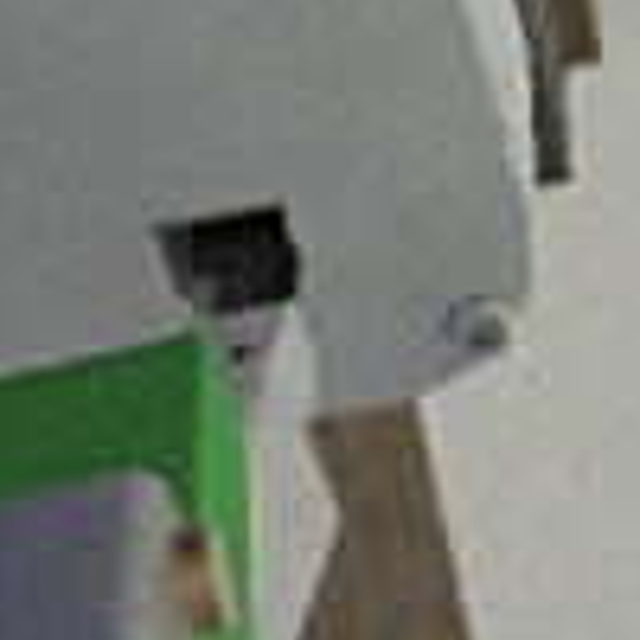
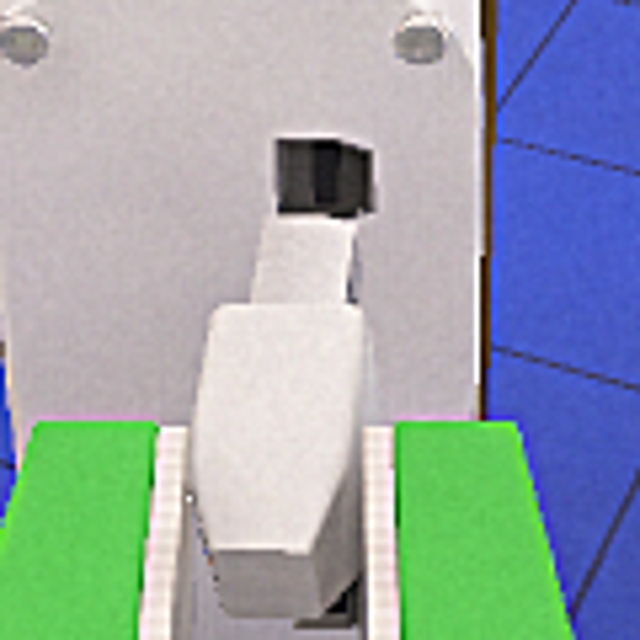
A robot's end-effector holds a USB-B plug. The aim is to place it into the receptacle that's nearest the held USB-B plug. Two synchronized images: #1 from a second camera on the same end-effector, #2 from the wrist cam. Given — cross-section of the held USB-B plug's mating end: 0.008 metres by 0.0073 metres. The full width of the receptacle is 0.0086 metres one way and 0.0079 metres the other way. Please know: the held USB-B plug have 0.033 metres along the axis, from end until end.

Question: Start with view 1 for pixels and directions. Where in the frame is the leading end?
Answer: (257, 358)
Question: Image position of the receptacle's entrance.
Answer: (234, 264)
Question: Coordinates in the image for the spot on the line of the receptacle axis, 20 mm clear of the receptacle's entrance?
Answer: (212, 437)
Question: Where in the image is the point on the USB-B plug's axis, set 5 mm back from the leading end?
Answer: (238, 400)
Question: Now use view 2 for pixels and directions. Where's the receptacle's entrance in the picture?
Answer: (325, 181)
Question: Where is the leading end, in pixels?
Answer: (315, 246)
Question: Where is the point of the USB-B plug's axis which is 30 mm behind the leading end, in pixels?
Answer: (272, 549)
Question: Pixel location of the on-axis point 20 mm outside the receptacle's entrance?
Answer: (317, 327)
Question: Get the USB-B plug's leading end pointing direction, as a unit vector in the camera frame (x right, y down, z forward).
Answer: [0.10, -0.65, 0.75]
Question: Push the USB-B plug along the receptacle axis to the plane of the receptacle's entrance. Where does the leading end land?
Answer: (320, 157)
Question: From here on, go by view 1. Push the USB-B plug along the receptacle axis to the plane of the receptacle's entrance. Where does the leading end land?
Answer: (269, 253)
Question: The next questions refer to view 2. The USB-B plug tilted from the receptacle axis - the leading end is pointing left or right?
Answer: right
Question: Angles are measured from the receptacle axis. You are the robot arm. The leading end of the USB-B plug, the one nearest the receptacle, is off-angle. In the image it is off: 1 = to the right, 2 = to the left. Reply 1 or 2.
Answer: 1
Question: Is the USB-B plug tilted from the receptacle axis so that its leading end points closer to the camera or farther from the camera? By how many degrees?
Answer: closer, 10°
